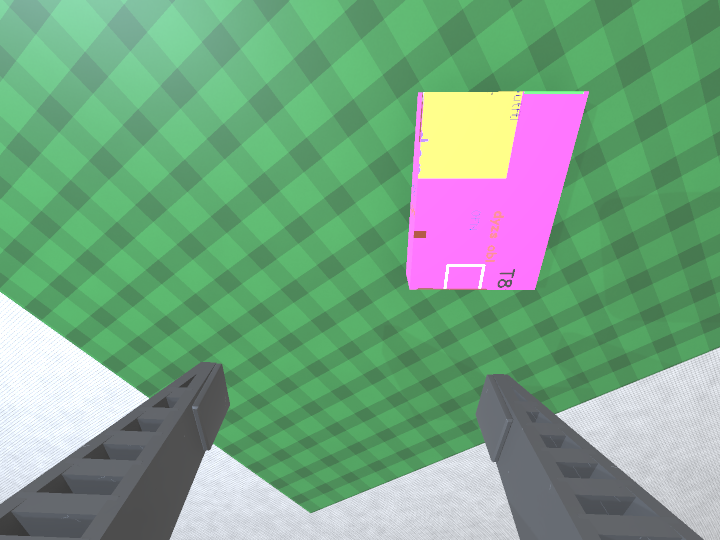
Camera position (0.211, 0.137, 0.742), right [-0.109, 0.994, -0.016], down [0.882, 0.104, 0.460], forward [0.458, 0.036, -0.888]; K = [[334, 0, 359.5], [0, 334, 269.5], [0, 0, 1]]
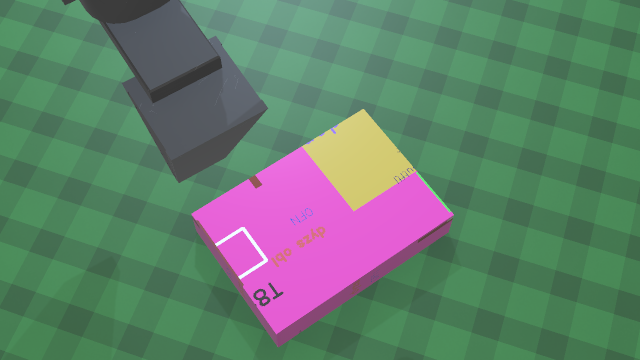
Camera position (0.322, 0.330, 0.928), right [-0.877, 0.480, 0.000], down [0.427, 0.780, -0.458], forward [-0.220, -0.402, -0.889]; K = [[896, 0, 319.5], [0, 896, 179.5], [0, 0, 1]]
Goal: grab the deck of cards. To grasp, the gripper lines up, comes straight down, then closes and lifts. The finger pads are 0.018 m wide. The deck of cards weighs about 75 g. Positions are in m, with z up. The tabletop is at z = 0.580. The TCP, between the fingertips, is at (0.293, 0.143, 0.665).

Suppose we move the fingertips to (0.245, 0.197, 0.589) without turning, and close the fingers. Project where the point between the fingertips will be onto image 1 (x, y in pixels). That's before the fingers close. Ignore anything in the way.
(486, 194)

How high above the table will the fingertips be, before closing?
0.009 m

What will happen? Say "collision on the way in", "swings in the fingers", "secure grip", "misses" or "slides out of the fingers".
secure grip

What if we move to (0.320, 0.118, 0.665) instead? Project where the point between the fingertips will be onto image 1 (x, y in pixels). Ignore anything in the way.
(275, 437)

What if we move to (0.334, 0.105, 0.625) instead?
(268, 377)

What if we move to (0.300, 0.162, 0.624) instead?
(397, 331)
